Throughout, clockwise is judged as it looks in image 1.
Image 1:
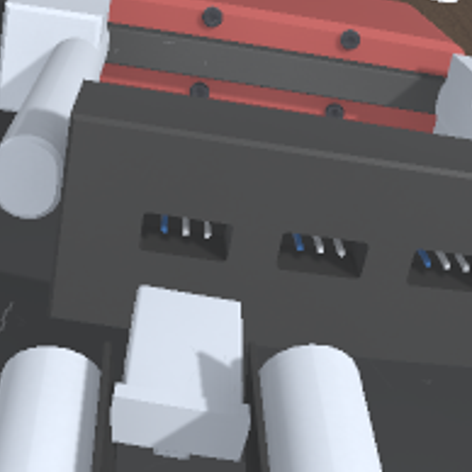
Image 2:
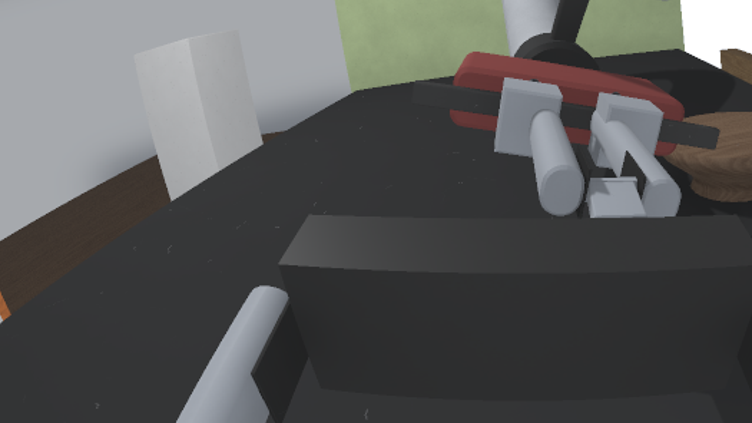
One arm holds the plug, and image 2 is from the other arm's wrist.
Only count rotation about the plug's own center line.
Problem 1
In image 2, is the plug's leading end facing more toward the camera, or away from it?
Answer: toward
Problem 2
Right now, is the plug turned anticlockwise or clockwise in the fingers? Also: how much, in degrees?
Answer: 11 deg clockwise
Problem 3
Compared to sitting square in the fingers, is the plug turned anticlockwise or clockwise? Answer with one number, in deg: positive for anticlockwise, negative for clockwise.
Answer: -11
